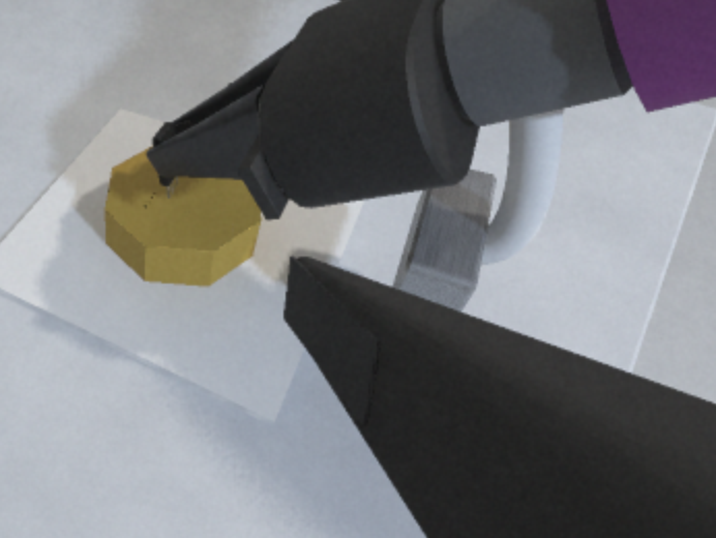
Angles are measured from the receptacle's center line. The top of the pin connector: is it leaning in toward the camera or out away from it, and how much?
Out away from the camera, 6 degrees

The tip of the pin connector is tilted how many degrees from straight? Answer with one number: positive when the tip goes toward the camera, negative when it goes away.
+6°

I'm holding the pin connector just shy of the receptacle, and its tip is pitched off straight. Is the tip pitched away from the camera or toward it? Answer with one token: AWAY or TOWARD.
TOWARD

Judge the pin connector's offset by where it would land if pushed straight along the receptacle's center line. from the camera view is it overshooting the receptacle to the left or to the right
to the right

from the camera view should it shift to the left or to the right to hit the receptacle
to the left

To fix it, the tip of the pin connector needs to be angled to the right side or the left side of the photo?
It needs to be angled to the left side.
